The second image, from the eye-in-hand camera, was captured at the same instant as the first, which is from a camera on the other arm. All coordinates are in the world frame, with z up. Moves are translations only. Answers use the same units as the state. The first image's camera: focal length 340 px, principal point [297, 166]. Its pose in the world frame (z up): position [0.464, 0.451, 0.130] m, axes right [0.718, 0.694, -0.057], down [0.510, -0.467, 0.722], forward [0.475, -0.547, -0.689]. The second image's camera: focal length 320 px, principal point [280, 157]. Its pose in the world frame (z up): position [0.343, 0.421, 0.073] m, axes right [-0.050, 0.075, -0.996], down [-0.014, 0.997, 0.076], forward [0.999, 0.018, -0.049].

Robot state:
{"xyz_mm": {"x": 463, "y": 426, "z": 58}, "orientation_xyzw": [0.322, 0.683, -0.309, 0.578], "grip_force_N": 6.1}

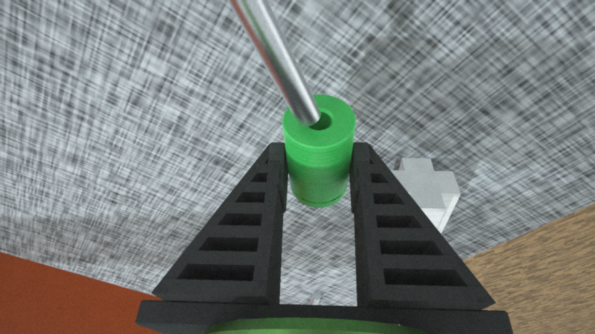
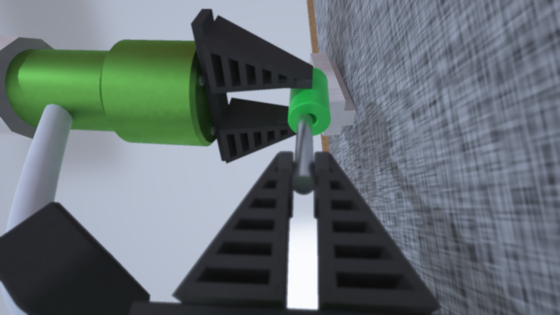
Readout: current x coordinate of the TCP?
463
